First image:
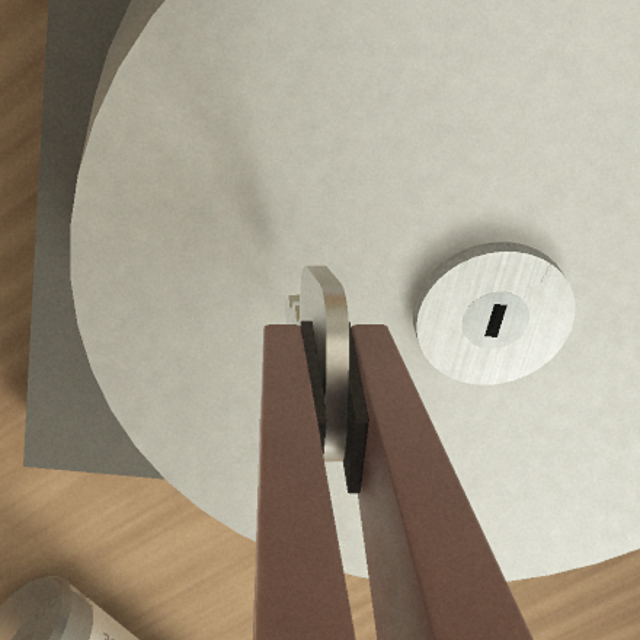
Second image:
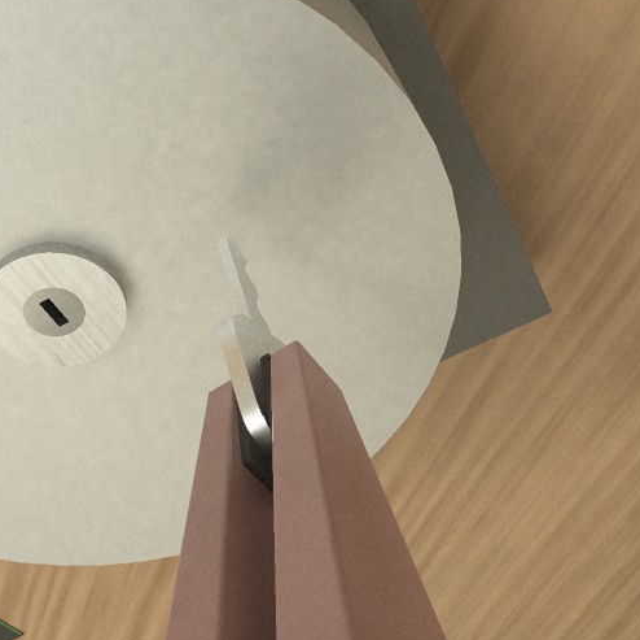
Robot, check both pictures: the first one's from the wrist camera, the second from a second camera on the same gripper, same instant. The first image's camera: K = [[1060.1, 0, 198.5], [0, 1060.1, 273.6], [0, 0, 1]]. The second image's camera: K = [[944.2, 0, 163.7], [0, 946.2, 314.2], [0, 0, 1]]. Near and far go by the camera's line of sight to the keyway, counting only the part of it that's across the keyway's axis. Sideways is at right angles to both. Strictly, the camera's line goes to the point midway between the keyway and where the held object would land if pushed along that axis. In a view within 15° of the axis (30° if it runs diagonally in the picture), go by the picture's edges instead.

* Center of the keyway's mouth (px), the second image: (54, 312)
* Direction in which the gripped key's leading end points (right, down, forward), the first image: [-0.05, -0.20, 0.98]
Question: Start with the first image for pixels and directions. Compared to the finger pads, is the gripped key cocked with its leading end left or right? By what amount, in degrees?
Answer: Left, 3°
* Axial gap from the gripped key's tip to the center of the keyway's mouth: 4 mm
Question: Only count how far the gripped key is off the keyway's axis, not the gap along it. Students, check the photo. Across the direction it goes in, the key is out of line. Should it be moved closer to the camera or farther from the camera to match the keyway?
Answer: Farther
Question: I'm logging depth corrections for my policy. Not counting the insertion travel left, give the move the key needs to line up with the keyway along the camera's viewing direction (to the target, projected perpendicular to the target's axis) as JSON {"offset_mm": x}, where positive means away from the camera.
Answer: {"offset_mm": 19}
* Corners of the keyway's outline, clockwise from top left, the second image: (38, 303), (48, 297), (69, 321), (59, 326)
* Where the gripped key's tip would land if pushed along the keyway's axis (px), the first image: (288, 294)
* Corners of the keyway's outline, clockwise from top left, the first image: (494, 303), (507, 304), (497, 337), (484, 336)
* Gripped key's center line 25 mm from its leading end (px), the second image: (261, 343)
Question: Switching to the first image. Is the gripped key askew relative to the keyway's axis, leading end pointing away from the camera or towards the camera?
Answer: Away
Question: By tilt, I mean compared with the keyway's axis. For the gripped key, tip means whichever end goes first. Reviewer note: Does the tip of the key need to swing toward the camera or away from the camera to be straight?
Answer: The tip needs to swing 16° toward the camera.
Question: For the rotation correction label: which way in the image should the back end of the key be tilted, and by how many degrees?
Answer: Left, 8°
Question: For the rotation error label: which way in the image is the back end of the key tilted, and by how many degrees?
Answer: Right, 8°
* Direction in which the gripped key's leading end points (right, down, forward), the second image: [-0.20, -0.79, 0.57]
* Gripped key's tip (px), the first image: (290, 305)
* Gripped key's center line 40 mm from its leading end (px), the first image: (325, 367)
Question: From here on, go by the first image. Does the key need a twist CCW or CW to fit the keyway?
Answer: It needs a 7° twist CW.
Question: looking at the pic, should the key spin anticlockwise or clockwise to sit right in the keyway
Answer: clockwise
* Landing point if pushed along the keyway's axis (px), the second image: (225, 227)
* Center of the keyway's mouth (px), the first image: (495, 320)
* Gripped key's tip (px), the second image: (227, 238)
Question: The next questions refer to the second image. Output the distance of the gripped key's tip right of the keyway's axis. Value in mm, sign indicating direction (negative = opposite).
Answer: 35
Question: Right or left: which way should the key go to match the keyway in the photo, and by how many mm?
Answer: Left, 35 mm
